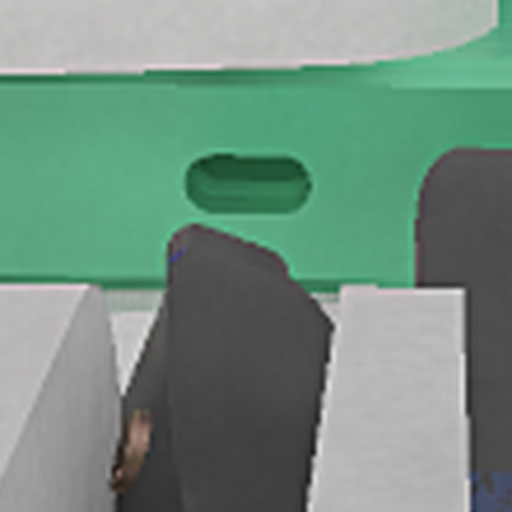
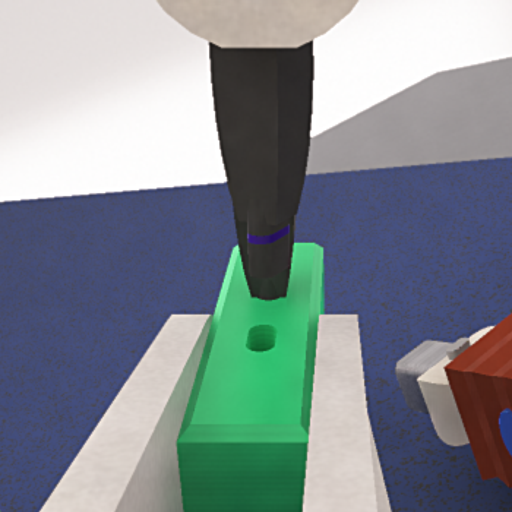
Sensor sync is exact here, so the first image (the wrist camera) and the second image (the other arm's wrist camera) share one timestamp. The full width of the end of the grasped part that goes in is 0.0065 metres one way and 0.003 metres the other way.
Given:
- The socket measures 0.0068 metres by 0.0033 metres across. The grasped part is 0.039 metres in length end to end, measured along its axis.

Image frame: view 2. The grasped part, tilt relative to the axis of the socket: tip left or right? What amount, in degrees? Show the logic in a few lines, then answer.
Tip at [270, 270]
20 mm back along its center line: [264, 84]
If it were straight, that would be at [262, 87]
The difference has a component of 1.9 px right
At about 9.85 px/mm, that's 1.9 / 9.85 = 0.2 mm
Its back end leans asin(0.2 / 20) = 1° that way, so its tip points left
Final answer: Left, 1°

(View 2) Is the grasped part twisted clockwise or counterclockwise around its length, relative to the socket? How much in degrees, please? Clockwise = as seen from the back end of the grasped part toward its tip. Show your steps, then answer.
Across its tip, its midline runs from [258, 268] to [282, 271]
Matched to the socket, that would run from [256, 270] to [283, 270]
So it's rolled about 23° clockwise
Final answer: Clockwise, 23°

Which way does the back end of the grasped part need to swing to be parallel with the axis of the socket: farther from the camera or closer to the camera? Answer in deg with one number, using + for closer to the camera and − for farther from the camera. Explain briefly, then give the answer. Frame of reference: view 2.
If it were straight, the grasped part would be seen about 67° from end-on
It's seen about 72° from end-on
Its back end leans 72 - 67 = 5° farther from the camera, so its tip points closer to the camera
Final answer: 5

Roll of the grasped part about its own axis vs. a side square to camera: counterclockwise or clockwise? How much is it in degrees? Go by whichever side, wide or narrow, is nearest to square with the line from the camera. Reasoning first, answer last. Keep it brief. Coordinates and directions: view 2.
Across its tip, its midline runs from [258, 268] to [282, 271]
Square to the camera, that would run from [256, 270] to [283, 269]
So it's rolled about 27° clockwise
Final answer: Clockwise, 27°
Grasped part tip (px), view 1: [228, 261]
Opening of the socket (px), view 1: [247, 184]
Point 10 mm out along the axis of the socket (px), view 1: [232, 245]
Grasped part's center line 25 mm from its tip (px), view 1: [230, 456]
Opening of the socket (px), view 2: [261, 337]
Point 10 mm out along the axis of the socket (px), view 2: [257, 257]
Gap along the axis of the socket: 8.7 mm
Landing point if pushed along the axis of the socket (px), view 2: [272, 339]
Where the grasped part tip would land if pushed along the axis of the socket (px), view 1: [241, 208]

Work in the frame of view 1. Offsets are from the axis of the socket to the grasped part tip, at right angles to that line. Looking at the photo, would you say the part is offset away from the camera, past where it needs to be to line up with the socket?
Yes

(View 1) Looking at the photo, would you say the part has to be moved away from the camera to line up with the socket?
No
